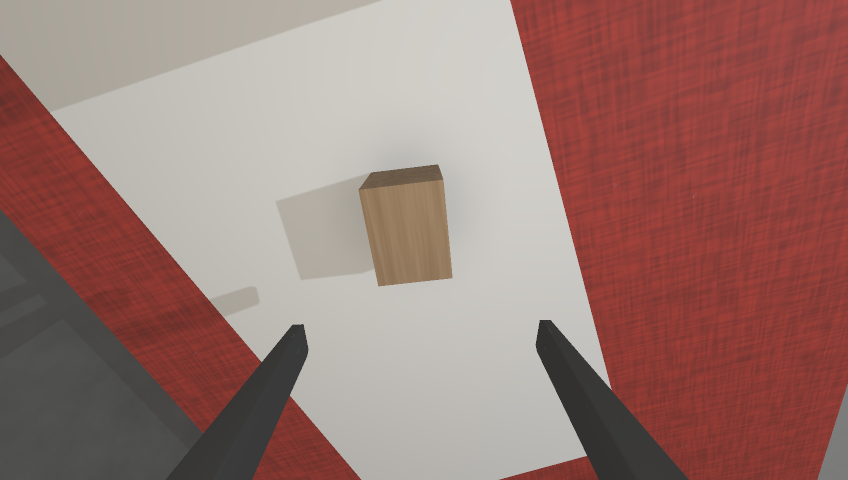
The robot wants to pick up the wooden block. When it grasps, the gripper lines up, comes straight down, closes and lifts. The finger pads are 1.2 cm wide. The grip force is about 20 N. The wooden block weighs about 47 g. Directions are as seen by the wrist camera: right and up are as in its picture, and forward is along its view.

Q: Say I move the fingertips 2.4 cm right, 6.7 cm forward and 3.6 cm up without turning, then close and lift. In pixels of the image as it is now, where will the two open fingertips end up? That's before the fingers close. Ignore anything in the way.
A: (401, 228) and (536, 226)

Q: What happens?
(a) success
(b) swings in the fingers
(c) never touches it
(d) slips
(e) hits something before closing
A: e
